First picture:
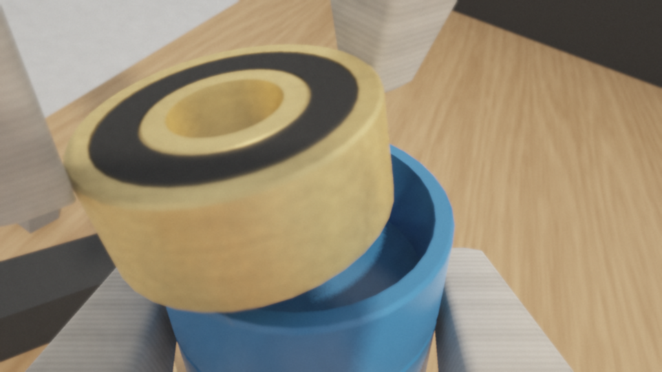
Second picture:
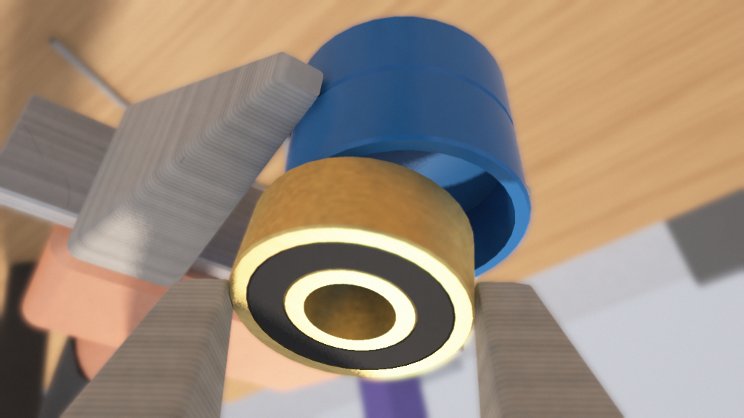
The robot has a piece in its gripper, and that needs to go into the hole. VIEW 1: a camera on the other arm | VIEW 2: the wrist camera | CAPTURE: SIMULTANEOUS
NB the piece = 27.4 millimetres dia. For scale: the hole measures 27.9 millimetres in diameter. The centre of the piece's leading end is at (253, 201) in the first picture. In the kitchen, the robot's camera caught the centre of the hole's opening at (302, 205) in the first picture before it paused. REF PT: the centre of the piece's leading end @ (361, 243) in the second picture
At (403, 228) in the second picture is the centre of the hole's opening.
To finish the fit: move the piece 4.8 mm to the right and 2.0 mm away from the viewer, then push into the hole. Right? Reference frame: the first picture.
No. Tilt the piece's back end 8° to the right and 3° toward the viewer, pivoting on its leading end. Then make that move, and slide it straight in.
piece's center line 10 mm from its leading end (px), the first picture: (226, 111)
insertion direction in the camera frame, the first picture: [0.00, 0.78, 0.62]
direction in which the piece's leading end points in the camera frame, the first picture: [0.15, 0.80, 0.59]
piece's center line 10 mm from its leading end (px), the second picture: (350, 309)
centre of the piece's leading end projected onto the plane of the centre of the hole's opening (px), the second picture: (362, 226)
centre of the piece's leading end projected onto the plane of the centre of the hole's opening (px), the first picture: (256, 222)

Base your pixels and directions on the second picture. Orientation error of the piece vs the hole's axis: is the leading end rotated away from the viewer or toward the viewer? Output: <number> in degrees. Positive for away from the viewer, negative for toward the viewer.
7

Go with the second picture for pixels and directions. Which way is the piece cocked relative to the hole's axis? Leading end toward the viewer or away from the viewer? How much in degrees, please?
7° away

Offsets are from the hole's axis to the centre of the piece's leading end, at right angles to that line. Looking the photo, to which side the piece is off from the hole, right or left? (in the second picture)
Left

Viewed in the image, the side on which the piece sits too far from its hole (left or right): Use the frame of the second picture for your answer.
Left
